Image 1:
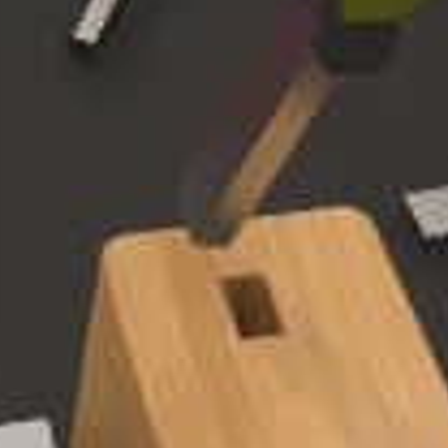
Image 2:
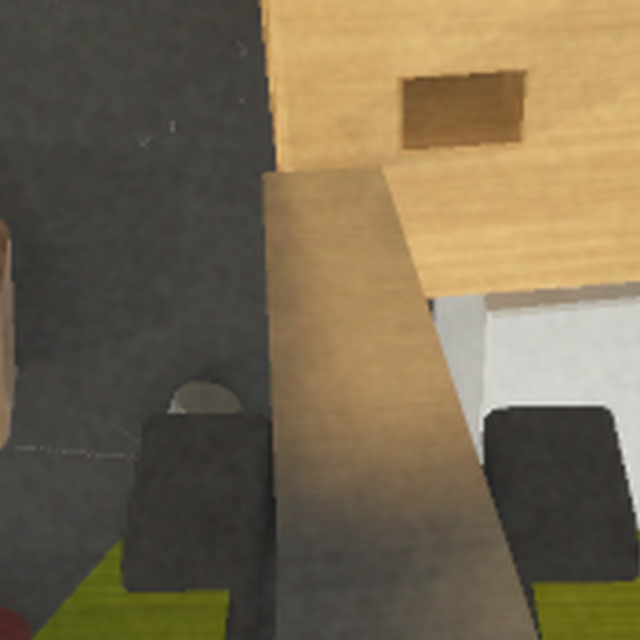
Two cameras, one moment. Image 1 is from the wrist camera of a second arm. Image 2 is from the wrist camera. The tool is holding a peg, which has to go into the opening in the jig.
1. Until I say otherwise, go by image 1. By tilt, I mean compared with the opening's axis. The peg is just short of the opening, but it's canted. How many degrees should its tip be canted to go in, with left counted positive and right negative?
-14°

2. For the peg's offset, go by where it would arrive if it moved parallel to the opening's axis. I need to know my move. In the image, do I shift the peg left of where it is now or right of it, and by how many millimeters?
Right of it, 11 mm

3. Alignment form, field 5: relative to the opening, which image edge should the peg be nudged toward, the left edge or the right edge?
Right edge

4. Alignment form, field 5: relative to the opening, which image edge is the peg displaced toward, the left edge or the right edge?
Left edge

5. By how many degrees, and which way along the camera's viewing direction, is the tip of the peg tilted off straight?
9° toward the camera

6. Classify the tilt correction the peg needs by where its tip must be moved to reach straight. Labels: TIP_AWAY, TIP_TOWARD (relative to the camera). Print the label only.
TIP_AWAY

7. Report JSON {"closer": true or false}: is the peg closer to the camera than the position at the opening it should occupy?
{"closer": false}

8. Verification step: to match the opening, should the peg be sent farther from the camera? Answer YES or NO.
NO

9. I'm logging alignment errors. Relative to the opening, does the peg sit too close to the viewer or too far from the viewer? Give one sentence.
It sits too far from the viewer.
